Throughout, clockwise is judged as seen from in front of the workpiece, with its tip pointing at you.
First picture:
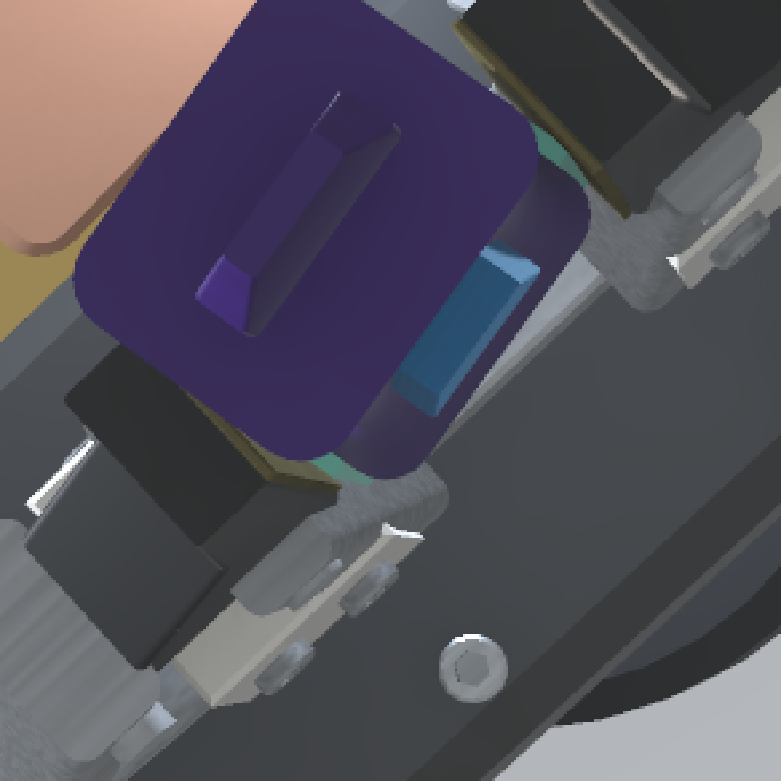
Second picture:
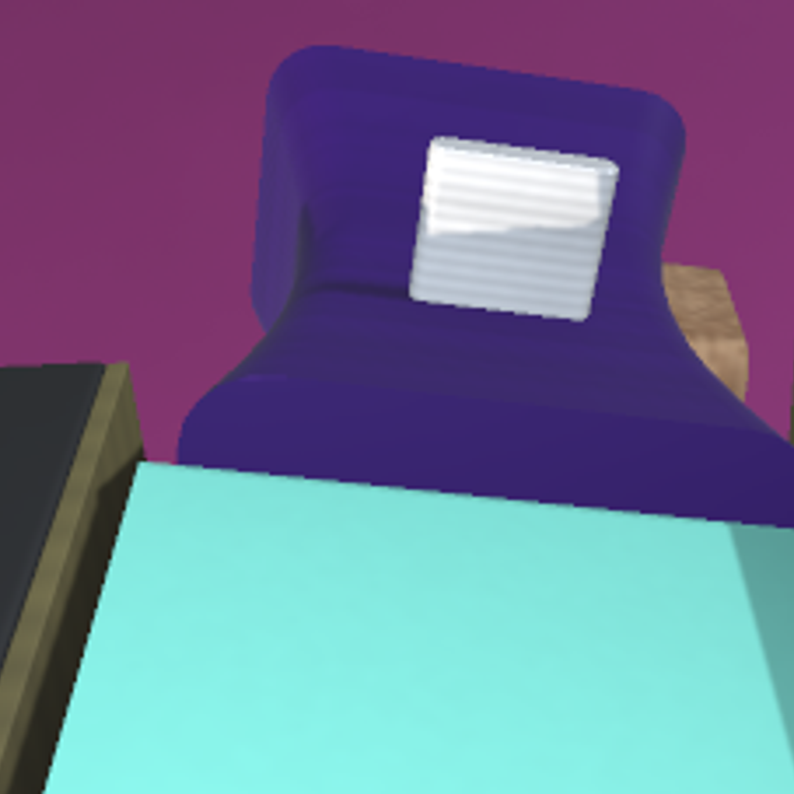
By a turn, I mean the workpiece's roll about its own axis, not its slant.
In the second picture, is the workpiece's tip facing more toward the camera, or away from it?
away

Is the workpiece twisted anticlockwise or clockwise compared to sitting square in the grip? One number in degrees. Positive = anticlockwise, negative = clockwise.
11
